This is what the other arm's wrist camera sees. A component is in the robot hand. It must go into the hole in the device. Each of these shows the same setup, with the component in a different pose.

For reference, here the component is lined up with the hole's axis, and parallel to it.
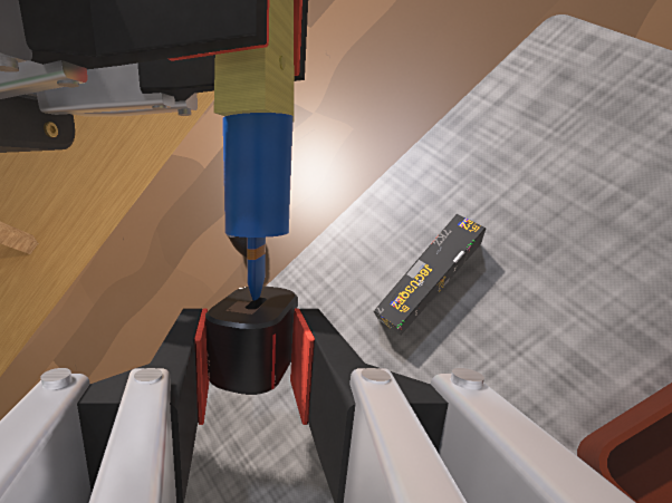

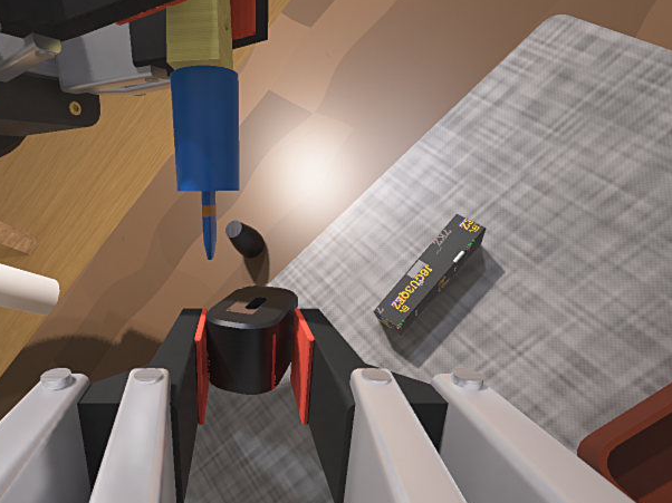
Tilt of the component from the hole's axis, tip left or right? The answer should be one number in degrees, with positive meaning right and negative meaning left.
0

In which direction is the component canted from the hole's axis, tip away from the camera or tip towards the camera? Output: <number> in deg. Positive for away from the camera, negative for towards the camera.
-2

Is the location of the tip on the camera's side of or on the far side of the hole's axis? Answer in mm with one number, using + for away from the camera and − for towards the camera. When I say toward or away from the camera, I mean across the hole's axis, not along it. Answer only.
5

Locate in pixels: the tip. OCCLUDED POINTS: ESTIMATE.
(210, 258)

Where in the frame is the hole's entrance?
(256, 303)

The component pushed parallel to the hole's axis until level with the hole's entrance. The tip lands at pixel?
(212, 297)

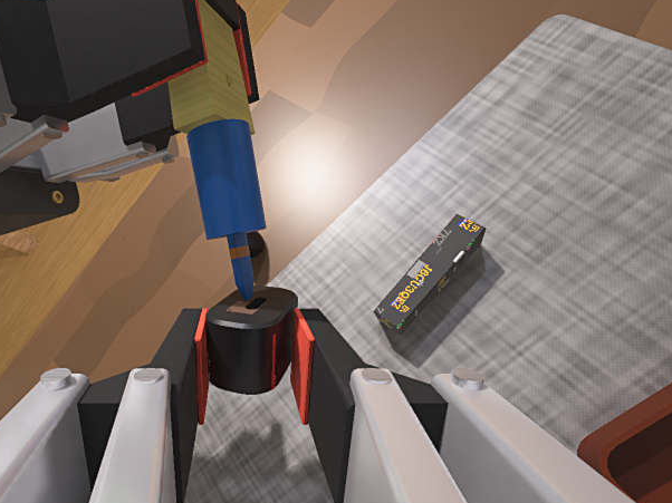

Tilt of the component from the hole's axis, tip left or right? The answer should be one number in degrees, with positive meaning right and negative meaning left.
10

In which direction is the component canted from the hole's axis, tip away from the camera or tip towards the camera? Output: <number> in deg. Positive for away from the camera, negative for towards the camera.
-11

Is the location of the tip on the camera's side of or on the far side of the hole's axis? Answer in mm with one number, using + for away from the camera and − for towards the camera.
1

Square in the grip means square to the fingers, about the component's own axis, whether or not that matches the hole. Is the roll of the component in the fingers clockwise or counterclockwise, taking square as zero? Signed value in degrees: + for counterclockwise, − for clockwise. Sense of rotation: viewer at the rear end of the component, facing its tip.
0

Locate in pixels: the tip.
(248, 298)

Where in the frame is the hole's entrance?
(256, 303)

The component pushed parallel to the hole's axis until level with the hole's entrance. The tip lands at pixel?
(248, 302)

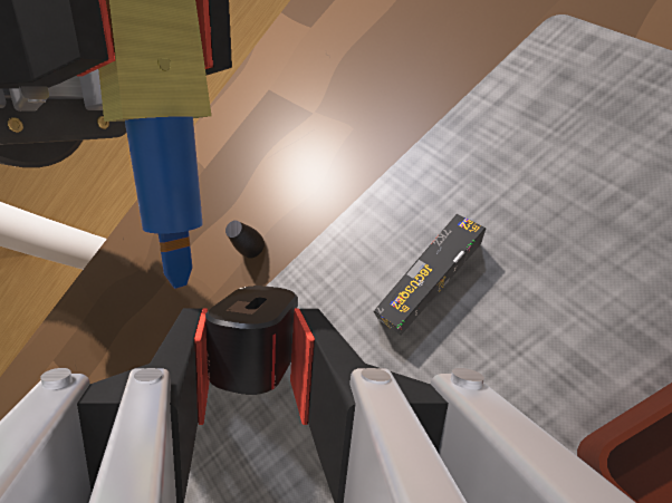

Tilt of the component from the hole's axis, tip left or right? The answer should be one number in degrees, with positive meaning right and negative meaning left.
3

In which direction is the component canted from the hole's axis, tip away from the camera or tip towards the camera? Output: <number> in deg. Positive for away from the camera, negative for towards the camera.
5

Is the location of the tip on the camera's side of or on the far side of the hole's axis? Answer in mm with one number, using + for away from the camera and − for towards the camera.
10

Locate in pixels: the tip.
(180, 286)

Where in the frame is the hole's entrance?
(256, 303)

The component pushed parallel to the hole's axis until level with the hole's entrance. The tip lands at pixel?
(181, 294)

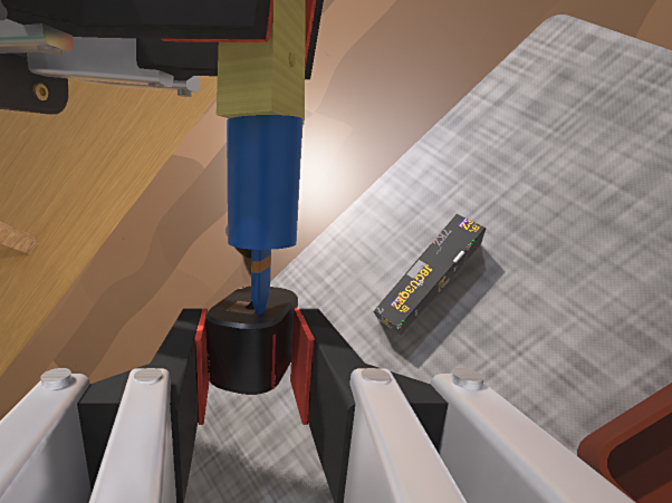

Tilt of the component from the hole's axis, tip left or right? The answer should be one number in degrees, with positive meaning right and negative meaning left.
0

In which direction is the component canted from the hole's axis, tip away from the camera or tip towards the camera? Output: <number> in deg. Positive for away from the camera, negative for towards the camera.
0

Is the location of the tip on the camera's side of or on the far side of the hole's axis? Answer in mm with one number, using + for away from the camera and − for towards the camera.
-7

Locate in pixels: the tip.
(260, 312)

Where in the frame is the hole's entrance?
(256, 303)

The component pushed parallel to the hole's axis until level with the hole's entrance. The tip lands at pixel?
(260, 312)

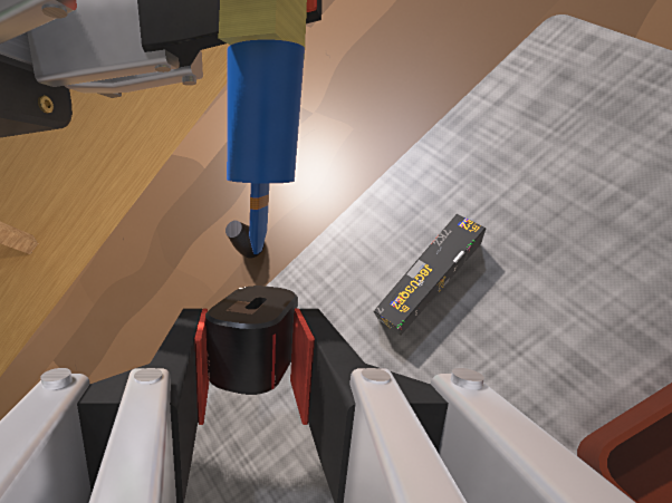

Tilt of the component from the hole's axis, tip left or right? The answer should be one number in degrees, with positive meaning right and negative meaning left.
-2

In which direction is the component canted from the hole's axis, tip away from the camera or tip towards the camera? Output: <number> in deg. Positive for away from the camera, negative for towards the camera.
4

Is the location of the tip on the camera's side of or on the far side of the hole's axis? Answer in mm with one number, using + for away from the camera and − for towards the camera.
0

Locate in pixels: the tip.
(257, 252)

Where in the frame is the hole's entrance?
(256, 303)

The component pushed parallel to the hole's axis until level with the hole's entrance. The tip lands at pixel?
(257, 303)

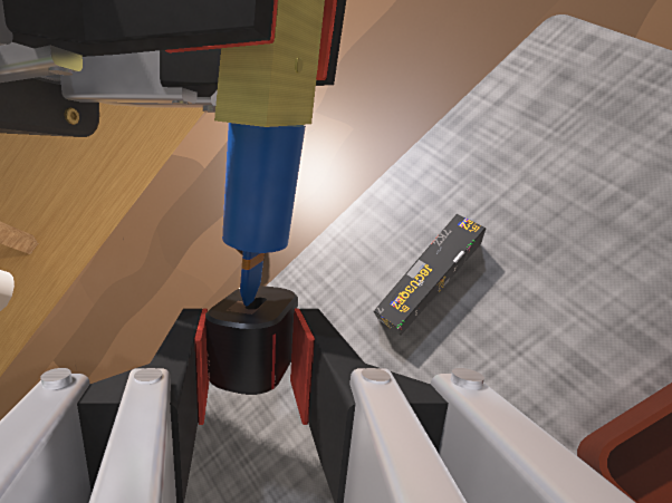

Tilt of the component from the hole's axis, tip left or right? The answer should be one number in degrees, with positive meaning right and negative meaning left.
-5

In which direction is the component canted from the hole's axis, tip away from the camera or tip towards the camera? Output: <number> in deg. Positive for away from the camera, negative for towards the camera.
10

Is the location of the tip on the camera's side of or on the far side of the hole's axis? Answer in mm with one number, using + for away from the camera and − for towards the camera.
-1

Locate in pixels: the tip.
(248, 302)

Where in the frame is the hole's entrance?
(256, 303)

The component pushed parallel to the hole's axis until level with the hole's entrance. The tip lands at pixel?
(248, 304)

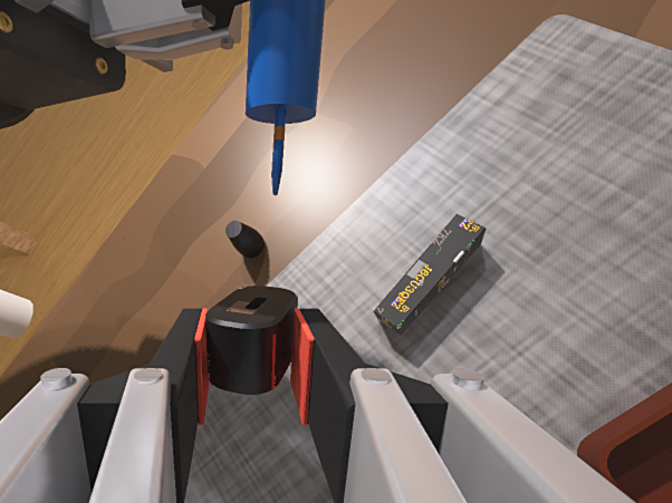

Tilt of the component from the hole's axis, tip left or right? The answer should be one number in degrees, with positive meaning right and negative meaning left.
-2

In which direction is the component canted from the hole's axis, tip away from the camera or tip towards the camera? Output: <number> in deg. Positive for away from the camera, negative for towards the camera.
-7

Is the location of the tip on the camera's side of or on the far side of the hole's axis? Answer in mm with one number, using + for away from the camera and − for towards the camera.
-1

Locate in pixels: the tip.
(275, 194)

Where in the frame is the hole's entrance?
(256, 303)

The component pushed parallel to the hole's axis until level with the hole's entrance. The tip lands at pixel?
(272, 305)
